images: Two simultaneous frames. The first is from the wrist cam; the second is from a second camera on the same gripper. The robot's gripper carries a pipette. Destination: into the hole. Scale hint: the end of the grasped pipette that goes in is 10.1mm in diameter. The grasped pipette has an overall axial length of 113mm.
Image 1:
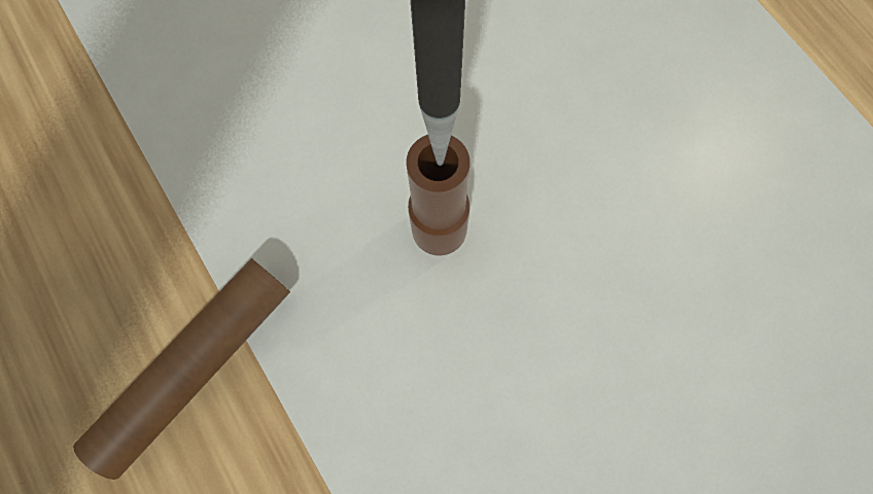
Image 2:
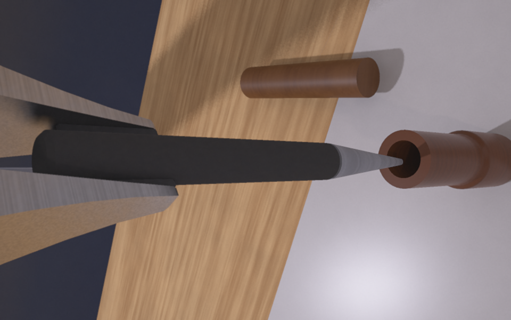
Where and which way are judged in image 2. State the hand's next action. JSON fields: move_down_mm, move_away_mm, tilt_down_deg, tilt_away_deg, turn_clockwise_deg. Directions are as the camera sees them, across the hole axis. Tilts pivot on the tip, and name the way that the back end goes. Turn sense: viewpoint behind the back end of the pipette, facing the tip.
{"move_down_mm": -0.9, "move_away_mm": -0.1, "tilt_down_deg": 0, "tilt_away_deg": 0, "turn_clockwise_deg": 0}
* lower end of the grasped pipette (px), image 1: (440, 162)
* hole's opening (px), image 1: (438, 162)
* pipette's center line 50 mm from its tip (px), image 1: (438, 73)
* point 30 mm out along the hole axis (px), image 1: (437, 116)
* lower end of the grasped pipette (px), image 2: (400, 161)
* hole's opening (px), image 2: (403, 159)
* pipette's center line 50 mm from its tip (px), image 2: (296, 161)
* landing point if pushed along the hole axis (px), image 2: (402, 161)
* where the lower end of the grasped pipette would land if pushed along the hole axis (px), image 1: (440, 163)
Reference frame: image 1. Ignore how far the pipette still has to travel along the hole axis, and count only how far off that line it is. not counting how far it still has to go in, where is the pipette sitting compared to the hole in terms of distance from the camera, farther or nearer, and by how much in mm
nearer, 0.6 mm
